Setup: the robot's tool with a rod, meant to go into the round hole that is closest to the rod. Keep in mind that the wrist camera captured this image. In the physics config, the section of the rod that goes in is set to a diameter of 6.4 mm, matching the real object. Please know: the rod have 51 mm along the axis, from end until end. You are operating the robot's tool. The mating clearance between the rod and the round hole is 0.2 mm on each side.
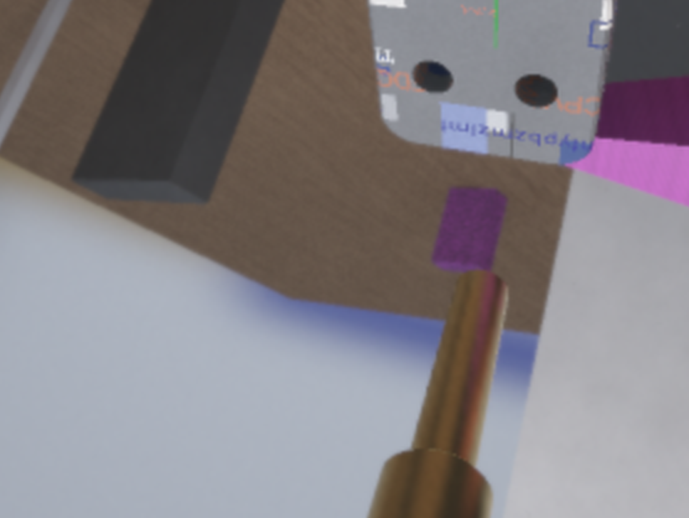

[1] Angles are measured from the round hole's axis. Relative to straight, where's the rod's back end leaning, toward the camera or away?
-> It's leaning toward the camera.
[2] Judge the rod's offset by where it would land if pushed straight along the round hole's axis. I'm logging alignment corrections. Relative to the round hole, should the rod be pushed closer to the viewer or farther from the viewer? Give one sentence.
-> It should be pushed farther from the viewer.
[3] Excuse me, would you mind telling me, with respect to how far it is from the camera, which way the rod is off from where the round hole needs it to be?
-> Too near the camera
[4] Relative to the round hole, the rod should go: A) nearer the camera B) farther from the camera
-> B
